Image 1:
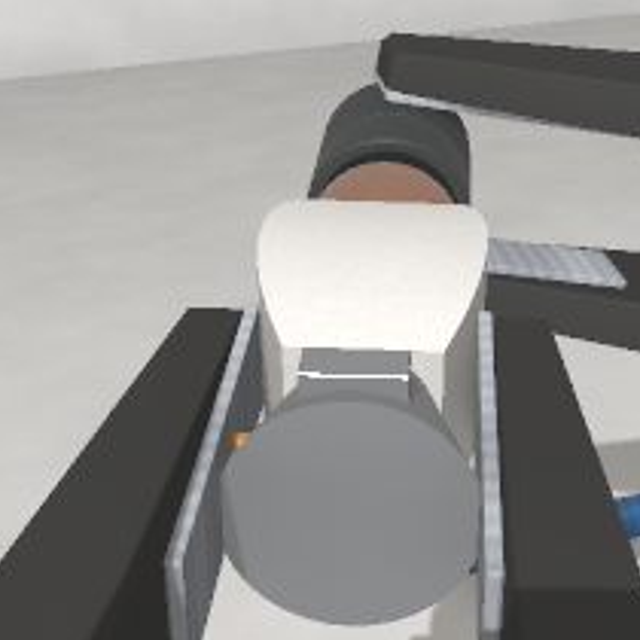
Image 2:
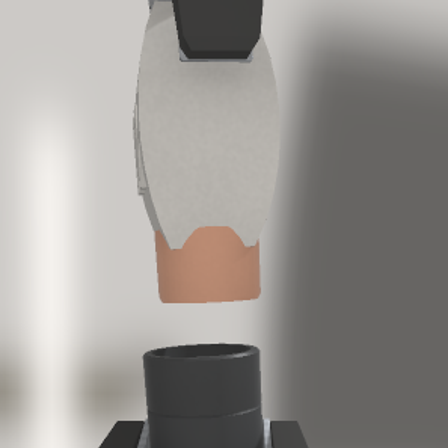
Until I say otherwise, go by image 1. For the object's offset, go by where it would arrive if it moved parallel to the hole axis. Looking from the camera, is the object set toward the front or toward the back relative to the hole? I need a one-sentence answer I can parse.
It is set toward the front.

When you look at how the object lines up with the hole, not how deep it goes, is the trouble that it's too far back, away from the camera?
No

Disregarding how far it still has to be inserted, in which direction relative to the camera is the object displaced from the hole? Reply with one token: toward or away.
toward
